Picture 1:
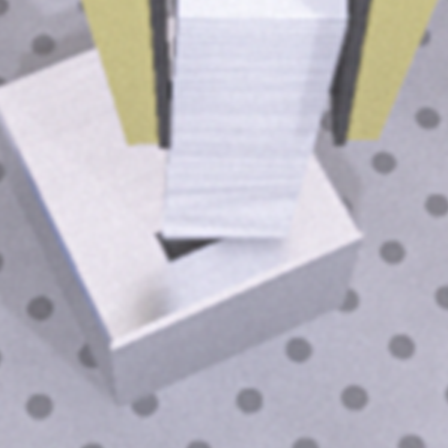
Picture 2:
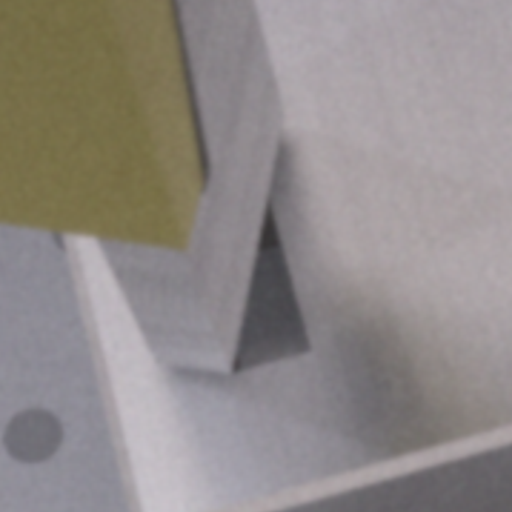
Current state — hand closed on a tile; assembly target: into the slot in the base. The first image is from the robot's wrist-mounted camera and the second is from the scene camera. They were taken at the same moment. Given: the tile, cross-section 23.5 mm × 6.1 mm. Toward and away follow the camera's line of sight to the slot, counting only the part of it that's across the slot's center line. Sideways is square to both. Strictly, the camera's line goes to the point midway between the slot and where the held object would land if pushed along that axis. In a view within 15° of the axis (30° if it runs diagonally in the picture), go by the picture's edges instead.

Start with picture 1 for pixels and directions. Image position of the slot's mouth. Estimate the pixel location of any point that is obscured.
x=218, y=223
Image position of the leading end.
x=225, y=223
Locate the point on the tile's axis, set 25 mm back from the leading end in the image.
x=235, y=161
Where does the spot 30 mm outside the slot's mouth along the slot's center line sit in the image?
x=223, y=149
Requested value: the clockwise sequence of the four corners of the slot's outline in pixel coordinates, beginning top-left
x=153, y=233, x=267, y=184, x=283, y=213, x=169, y=263
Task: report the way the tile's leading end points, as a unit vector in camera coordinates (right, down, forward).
[-0.04, 0.39, 0.92]
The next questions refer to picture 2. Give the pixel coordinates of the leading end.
x=222, y=236
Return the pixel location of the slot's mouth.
x=236, y=234
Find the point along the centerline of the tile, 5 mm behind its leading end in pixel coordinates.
x=213, y=212
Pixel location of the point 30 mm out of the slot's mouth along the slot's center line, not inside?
x=182, y=61
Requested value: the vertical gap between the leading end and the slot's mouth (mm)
1.7
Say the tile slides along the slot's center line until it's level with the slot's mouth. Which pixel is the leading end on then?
x=225, y=245
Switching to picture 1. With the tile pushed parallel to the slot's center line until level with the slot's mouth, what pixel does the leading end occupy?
x=224, y=226
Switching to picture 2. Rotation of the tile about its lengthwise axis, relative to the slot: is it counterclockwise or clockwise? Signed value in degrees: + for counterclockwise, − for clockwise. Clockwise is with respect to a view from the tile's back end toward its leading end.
-25
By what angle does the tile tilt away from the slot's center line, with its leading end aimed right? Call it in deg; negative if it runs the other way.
+1
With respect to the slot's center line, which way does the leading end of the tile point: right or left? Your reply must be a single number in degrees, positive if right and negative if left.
+1
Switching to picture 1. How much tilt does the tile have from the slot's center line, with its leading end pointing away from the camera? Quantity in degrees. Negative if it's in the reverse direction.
-1
